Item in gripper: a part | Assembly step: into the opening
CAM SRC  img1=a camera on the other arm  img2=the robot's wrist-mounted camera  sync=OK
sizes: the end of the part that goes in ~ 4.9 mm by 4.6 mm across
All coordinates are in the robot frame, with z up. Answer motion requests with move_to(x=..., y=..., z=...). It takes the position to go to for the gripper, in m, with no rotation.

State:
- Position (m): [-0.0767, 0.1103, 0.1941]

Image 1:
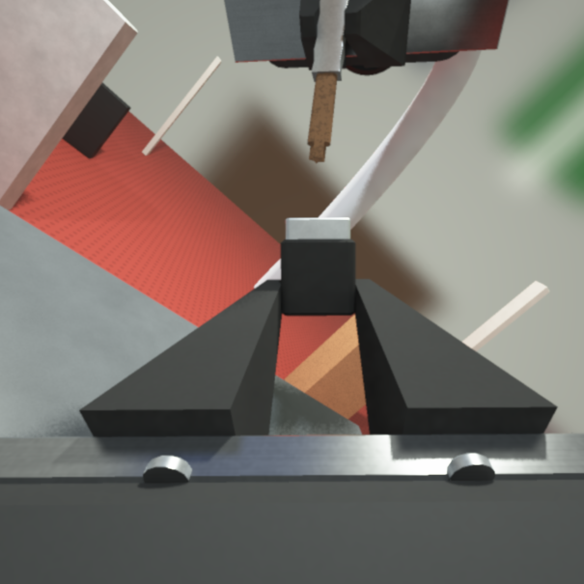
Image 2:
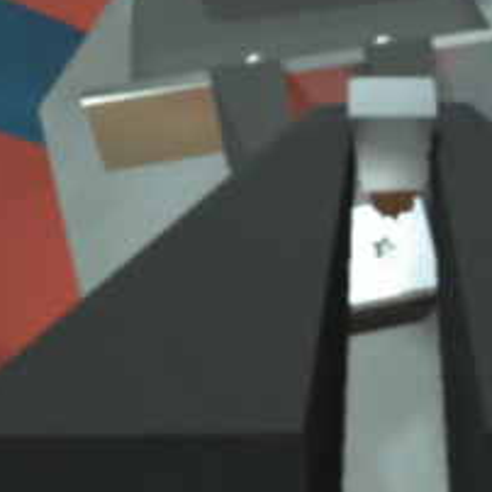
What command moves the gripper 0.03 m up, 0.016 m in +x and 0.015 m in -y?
move_to(x=-0.0607, y=0.0953, z=0.2241)
